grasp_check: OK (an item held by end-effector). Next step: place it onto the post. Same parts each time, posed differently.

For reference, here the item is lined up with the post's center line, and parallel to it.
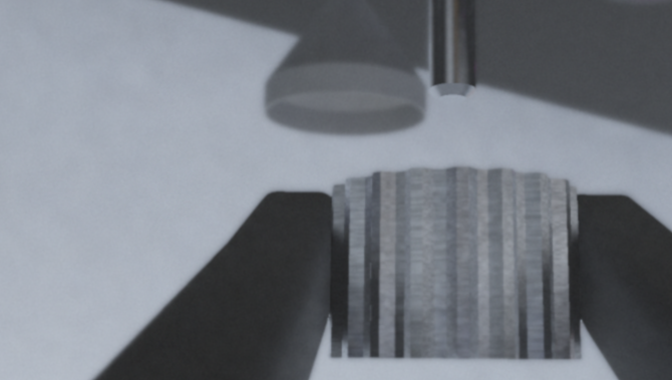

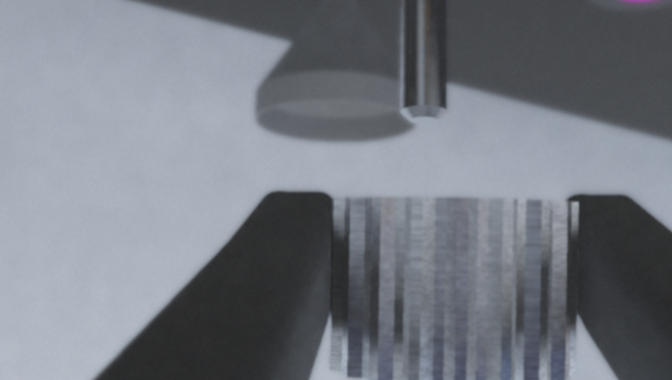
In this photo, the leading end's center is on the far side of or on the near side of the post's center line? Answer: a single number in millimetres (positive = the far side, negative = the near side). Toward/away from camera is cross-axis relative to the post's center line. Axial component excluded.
-2

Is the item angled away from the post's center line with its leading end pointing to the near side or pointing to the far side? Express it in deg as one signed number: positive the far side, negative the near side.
-8.6

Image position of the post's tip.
(423, 120)

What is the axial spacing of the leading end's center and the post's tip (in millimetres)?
10

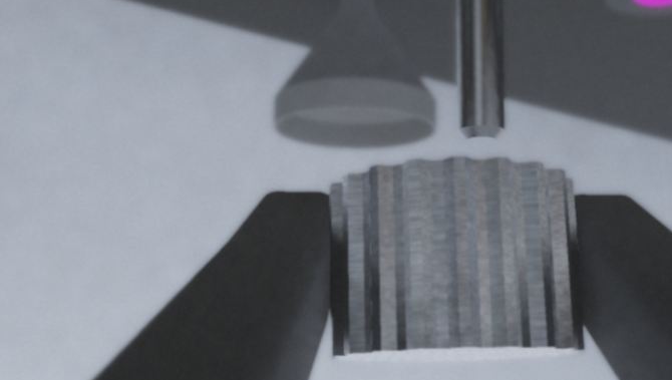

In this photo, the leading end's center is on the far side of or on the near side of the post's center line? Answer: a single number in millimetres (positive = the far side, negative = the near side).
0

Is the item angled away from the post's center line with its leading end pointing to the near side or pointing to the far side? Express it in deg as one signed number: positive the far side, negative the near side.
2.8

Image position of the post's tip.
(481, 140)

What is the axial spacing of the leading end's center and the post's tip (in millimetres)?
6

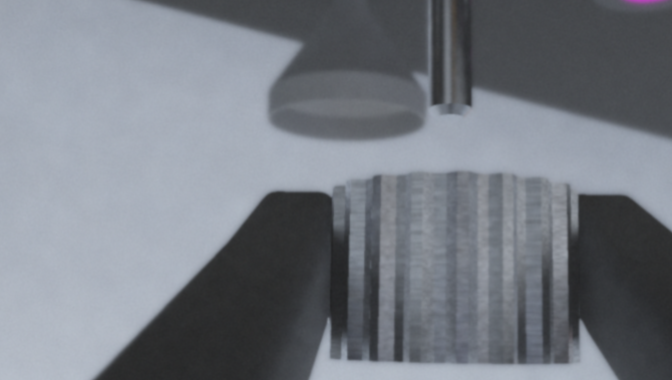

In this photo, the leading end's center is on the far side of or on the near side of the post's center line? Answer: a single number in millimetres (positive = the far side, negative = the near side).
-8

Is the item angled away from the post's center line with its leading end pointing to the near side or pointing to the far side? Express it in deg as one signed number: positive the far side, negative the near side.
-1.3

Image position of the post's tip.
(450, 118)

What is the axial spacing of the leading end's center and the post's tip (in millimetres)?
11

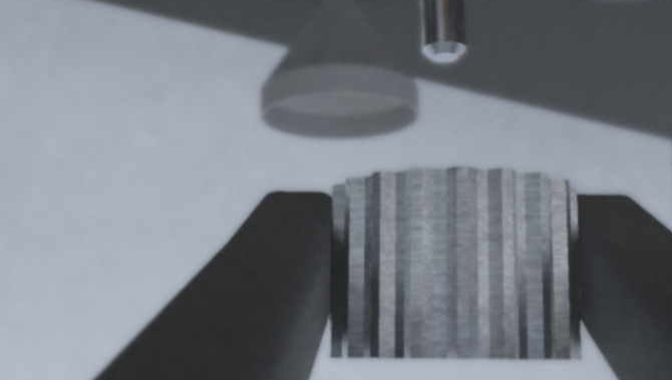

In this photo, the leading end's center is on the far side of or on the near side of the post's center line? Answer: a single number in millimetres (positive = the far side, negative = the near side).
-6

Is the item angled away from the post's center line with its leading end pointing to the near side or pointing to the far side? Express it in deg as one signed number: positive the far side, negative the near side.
-1.3

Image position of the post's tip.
(444, 57)

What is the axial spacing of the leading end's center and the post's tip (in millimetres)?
19
